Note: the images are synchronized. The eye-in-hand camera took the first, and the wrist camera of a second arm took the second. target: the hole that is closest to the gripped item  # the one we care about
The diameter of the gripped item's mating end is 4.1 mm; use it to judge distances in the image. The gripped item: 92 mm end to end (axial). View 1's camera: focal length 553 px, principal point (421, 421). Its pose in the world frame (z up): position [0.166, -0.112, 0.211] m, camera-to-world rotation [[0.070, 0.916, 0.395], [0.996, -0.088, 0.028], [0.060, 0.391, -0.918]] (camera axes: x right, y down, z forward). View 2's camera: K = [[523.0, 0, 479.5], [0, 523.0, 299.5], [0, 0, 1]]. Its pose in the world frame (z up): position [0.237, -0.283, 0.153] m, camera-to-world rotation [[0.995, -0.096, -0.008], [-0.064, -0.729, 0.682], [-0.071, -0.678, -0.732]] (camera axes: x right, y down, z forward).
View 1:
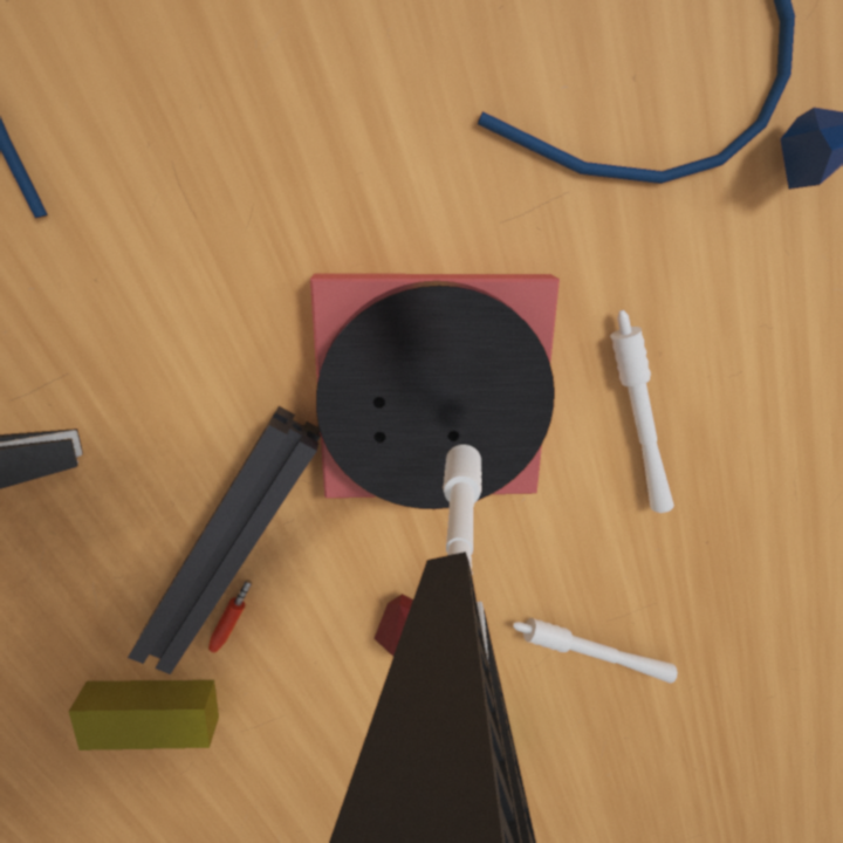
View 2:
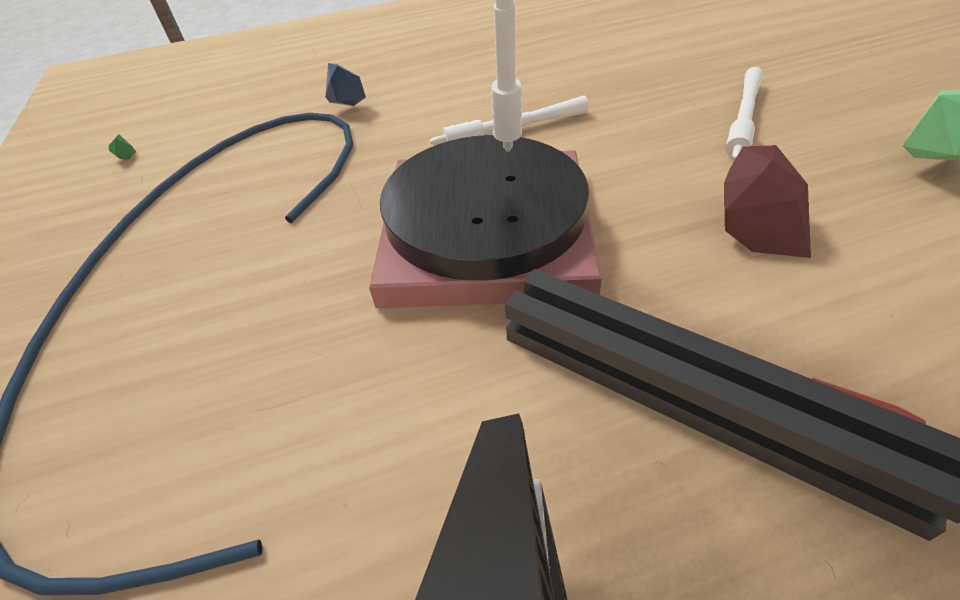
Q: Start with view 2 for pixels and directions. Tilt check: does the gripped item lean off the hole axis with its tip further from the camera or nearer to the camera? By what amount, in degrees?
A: 8.7° further

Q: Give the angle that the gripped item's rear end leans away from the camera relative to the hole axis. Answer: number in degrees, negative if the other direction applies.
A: -8.7

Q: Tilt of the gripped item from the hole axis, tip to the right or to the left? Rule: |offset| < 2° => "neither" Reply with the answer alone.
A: neither

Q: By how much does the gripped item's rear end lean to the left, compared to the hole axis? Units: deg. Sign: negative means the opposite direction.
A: -0.6

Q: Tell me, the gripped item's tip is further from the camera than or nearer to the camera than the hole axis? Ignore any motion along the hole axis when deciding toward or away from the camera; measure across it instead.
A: further
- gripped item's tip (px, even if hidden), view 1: (464, 448)
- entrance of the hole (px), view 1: (453, 436)
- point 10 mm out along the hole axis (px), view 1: (456, 447)
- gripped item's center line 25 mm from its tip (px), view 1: (462, 484)
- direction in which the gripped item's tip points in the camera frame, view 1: [0.09, -0.40, 0.91]
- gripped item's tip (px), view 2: (508, 150)
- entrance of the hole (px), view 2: (510, 178)
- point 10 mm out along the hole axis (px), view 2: (509, 157)
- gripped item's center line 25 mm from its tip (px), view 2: (506, 96)
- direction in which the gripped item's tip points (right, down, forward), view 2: [0.06, 0.56, 0.83]
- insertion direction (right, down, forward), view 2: [0.07, 0.68, 0.73]
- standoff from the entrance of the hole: 12.1 mm
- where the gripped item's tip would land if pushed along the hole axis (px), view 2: (508, 175)
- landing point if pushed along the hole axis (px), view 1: (459, 434)
